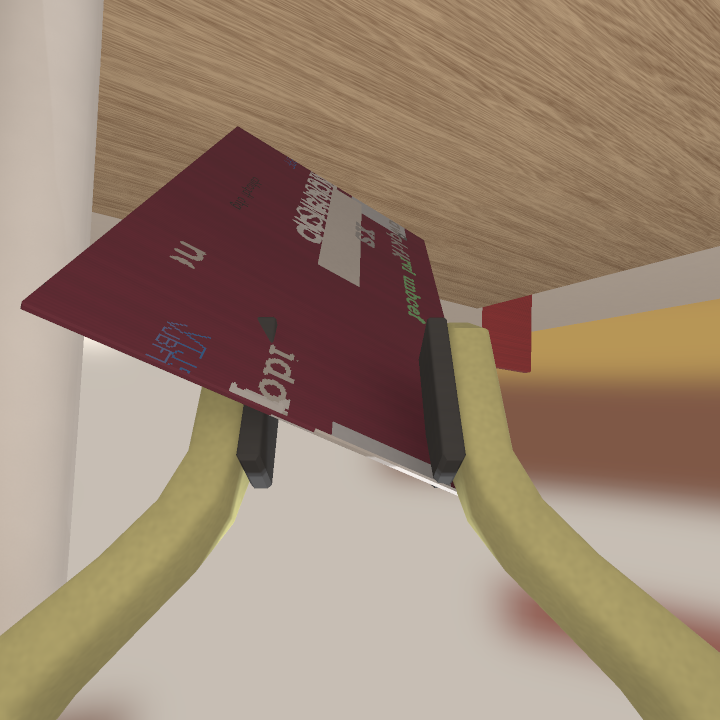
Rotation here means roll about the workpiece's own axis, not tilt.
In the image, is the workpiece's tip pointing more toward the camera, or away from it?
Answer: away
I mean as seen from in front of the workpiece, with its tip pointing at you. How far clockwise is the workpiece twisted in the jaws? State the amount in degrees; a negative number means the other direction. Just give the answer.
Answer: -30
